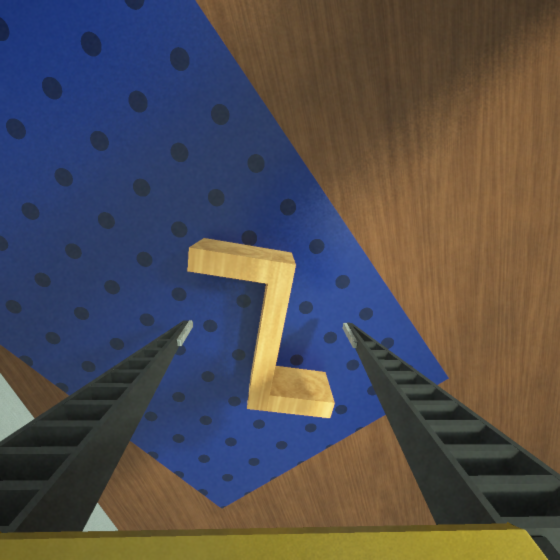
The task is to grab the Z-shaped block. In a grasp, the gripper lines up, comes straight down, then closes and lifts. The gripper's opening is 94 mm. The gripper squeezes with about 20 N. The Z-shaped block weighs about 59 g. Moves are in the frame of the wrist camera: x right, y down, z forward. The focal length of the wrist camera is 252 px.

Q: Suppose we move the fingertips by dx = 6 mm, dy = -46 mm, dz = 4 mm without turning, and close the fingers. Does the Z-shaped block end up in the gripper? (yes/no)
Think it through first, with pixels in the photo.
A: Open fingertips: [205, 249] and [351, 253]
Their height above the table: 17 mm
Way in: a finger hits the Z-shaped block at [194, 252].
Answer: no

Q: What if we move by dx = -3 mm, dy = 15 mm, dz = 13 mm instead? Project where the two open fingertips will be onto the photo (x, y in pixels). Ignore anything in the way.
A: [196, 341] and [334, 343]
